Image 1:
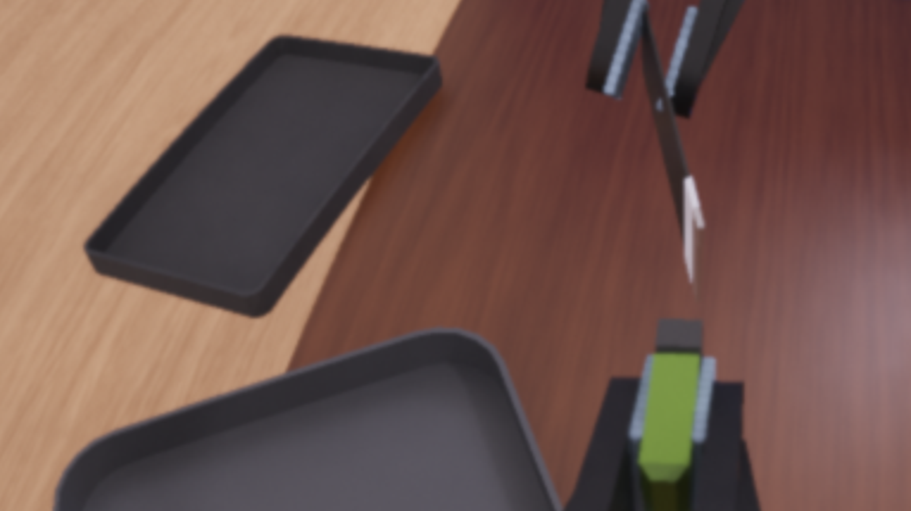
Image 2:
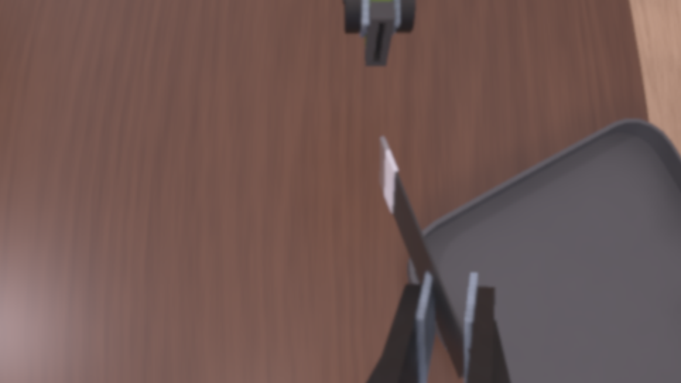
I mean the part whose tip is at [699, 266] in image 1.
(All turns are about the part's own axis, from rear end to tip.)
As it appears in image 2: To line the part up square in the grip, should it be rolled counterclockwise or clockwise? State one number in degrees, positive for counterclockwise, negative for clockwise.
+10.3
